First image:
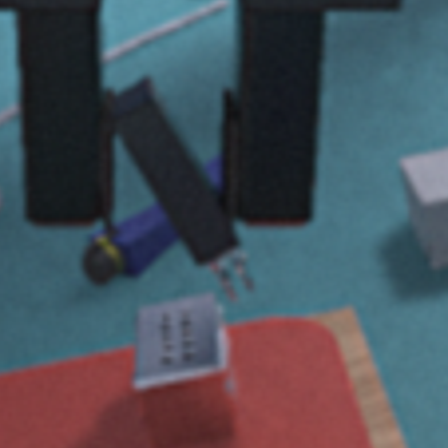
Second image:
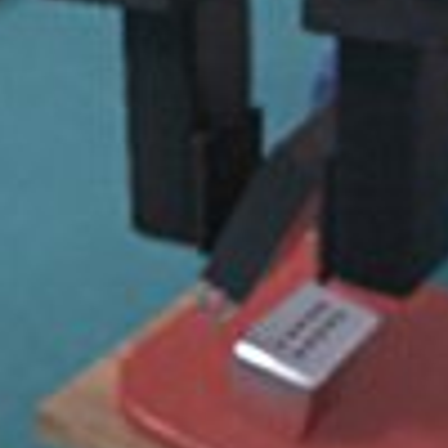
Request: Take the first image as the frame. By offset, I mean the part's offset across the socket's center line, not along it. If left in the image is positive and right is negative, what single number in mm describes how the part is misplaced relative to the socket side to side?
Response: -9.3 mm

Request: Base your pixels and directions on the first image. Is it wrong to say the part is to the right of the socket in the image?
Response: No

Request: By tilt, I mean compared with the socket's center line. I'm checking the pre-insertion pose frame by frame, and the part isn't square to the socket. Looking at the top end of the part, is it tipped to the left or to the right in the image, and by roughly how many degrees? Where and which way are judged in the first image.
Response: To the left, about 16.2°

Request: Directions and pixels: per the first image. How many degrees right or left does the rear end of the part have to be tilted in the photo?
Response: 16.2° right.

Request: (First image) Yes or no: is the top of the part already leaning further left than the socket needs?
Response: yes

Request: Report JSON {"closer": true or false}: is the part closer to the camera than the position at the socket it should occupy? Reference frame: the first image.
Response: {"closer": false}

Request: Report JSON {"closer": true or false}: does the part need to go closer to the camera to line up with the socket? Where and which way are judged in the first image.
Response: {"closer": true}

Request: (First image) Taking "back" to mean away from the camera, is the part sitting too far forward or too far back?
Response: too far back

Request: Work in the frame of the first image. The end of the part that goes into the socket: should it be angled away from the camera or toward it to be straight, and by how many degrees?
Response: Away from the camera, 3.3°

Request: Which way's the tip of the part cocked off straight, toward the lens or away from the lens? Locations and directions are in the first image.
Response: Toward
